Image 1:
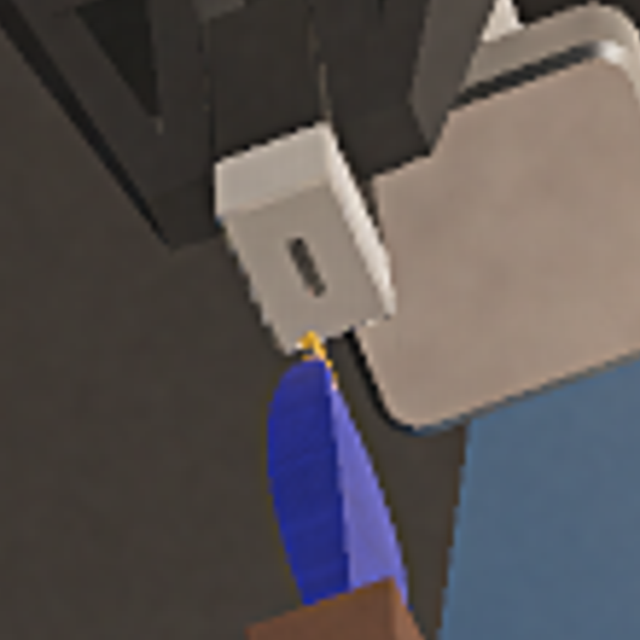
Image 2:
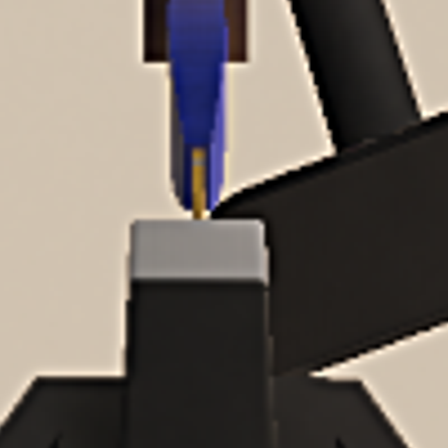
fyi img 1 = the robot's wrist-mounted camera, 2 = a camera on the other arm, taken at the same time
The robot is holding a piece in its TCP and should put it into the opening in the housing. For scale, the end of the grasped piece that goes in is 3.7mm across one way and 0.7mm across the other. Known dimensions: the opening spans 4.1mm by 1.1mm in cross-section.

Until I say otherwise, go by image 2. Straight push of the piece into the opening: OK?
Yes. It's lined up and straight, so guide it straight in.
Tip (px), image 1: (316, 341)
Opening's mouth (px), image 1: (306, 267)
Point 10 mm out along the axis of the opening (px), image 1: (317, 357)
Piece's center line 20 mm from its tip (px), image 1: (340, 548)
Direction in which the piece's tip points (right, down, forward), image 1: [-0.05, -0.45, 0.89]
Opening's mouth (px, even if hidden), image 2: (197, 298)
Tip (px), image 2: (198, 222)
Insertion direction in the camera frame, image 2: [-0.02, 0.28, -0.96]
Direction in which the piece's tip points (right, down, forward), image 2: [-0.02, 0.28, -0.96]
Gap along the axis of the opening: 8.4 mm
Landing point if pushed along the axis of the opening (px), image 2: (198, 300)
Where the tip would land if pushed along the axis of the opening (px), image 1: (307, 265)
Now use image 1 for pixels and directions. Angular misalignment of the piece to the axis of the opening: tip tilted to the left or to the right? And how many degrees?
0°
